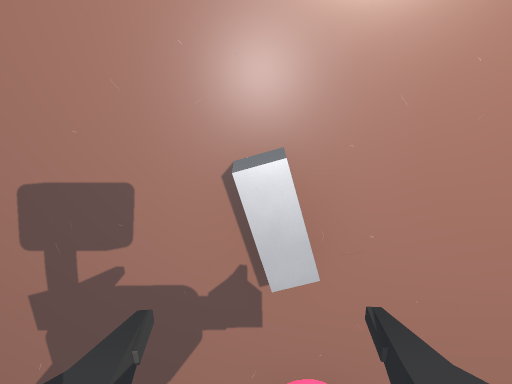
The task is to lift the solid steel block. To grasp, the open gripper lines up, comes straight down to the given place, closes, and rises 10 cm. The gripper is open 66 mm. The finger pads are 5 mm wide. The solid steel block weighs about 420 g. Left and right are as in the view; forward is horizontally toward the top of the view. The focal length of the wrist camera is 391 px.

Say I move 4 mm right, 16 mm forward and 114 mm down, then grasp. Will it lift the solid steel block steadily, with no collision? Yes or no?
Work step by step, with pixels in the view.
Open fingertips: [205, 157] and [322, 155]
Their height above the table: 10 mm
Way in: clear.
The fingers overlap it by 12 mm from their tips.
They meet a corner or a slope.
That's too steep for friction to hold.
Answer: No

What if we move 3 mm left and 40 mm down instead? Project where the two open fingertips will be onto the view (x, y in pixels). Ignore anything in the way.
[169, 248] and [331, 245]

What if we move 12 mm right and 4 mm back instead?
[193, 324] and [401, 322]

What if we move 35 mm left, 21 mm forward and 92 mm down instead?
[124, 160] and [254, 158]
